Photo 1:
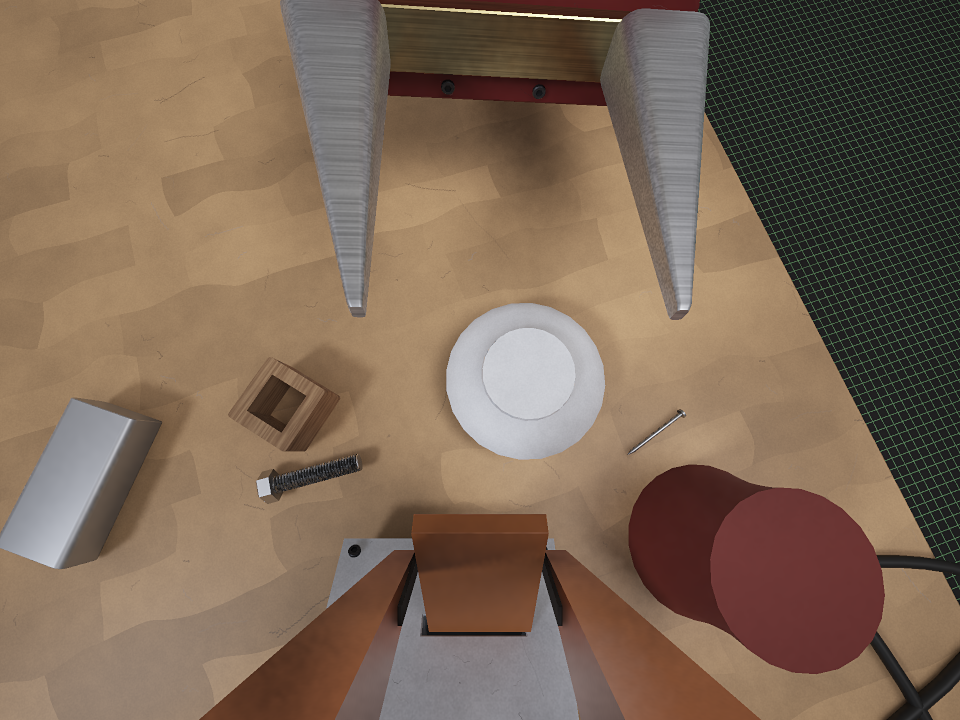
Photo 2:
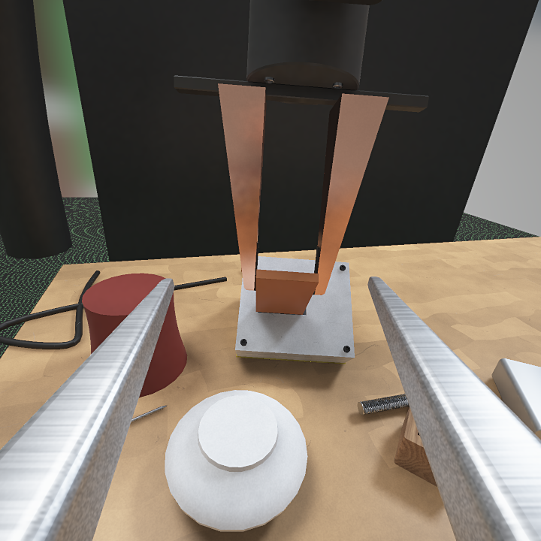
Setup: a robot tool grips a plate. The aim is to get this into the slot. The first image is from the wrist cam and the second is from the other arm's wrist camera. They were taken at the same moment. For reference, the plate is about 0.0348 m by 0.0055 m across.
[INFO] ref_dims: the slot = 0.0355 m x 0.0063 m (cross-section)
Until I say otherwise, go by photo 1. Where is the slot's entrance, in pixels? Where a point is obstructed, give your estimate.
[473, 624]

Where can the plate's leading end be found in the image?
[480, 623]

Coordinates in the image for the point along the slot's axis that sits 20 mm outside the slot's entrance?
[473, 599]

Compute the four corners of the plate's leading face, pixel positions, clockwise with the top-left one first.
[430, 614], [529, 614], [530, 632], [429, 632]

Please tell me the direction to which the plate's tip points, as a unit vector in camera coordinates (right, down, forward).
[0.00, 0.78, 0.62]

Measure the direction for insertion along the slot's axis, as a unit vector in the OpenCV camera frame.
[0.00, 0.78, 0.62]

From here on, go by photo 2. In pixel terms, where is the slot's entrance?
[282, 309]

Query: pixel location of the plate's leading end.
[279, 309]

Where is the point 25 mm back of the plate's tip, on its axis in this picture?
[282, 298]

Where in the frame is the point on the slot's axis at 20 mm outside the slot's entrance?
[284, 300]

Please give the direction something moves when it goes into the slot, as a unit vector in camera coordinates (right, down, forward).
[-0.05, 0.42, 0.91]

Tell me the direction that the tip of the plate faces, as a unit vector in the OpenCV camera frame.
[-0.05, 0.42, 0.91]

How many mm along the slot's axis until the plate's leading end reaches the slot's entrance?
0.2 mm

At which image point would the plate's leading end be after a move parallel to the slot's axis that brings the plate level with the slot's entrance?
[279, 309]

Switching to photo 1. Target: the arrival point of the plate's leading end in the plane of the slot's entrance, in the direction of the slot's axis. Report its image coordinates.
[480, 623]

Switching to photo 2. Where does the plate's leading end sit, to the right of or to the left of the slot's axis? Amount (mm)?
2.0 mm left

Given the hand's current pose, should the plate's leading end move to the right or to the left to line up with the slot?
Right

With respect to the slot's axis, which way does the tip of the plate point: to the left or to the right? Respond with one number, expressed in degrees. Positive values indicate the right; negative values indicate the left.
0

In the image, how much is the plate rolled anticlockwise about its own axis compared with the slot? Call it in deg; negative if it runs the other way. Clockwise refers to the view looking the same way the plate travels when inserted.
0

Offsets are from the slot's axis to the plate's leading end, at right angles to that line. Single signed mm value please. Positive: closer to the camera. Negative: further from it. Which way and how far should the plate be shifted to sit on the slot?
-0.9

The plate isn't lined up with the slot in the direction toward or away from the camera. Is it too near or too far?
Too near

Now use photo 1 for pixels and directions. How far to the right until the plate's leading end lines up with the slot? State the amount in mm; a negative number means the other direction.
-2.1

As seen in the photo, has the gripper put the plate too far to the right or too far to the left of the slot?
It has put it too far to the right.
